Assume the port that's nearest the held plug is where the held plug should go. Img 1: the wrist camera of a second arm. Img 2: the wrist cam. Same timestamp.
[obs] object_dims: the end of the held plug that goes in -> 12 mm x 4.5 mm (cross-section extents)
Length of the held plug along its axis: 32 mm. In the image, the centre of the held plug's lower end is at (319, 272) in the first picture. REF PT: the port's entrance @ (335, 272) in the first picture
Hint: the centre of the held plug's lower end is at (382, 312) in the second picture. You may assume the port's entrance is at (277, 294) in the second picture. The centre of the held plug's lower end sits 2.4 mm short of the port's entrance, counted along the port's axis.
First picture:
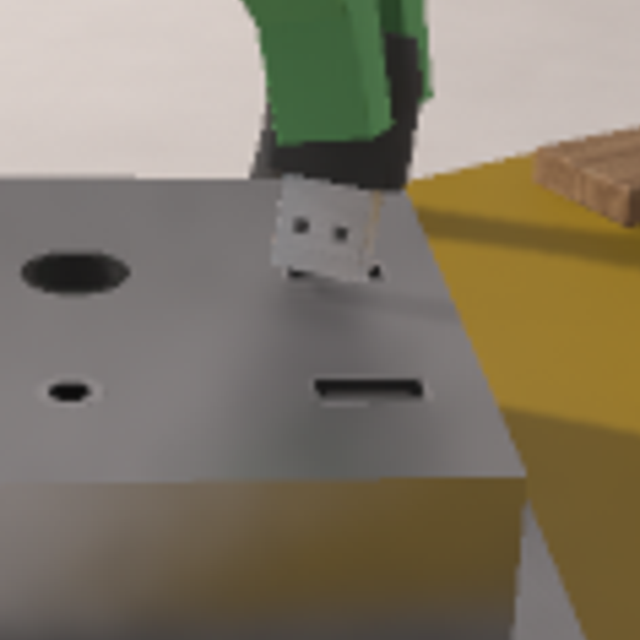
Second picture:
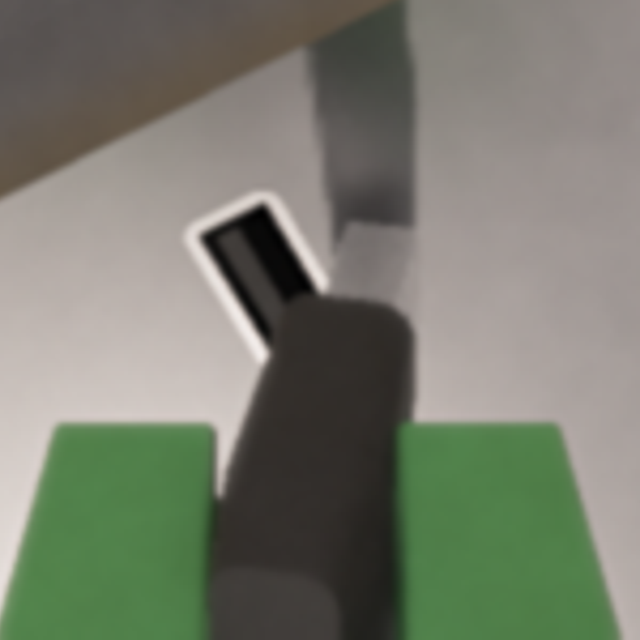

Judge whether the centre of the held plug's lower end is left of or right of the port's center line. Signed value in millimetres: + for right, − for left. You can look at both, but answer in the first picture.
-2.1

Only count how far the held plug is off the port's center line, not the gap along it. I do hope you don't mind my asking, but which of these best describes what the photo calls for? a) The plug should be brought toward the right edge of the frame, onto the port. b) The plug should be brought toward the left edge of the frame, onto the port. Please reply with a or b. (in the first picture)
a

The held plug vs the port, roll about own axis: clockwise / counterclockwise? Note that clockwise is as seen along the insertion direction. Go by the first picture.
Clockwise

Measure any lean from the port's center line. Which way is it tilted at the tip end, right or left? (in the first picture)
left

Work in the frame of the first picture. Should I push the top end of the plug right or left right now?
Left

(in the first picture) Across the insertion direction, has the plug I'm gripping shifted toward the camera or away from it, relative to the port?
It has shifted toward the camera.

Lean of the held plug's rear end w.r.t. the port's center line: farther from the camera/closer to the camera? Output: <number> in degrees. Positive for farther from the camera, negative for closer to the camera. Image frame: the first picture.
15

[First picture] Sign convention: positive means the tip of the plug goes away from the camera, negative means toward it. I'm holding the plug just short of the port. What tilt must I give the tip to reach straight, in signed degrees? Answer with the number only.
15

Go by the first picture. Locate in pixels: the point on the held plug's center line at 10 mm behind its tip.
(332, 195)

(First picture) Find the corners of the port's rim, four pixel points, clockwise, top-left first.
(286, 265), (379, 265), (385, 280), (290, 280)

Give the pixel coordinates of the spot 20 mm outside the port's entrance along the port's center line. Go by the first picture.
(343, 127)

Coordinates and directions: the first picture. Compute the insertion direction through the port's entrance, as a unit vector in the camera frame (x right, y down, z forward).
[-0.05, 0.96, 0.27]

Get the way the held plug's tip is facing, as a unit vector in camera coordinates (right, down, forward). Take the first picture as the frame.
[-0.16, 0.99, 0.02]

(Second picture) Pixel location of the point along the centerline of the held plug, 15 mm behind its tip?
(337, 474)

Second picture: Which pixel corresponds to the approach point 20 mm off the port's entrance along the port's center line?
(303, 521)

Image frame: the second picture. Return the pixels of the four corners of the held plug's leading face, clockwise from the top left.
(346, 219), (421, 227), (417, 405), (344, 395)

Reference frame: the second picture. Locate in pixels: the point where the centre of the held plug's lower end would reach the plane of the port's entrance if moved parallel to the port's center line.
(378, 289)

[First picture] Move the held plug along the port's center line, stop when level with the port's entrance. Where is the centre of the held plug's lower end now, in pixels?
(318, 290)

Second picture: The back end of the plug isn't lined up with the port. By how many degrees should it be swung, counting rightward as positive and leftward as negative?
+15°

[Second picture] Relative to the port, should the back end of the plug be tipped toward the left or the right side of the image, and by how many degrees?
Toward the right side, 15 degrees

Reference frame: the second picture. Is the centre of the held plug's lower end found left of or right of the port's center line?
Right

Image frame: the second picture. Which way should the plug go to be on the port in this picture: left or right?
left

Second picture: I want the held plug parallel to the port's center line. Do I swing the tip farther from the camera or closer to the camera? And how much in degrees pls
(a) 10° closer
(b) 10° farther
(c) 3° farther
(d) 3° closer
d

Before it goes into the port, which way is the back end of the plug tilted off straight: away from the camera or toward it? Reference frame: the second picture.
The back end is tilted 3° toward the camera.
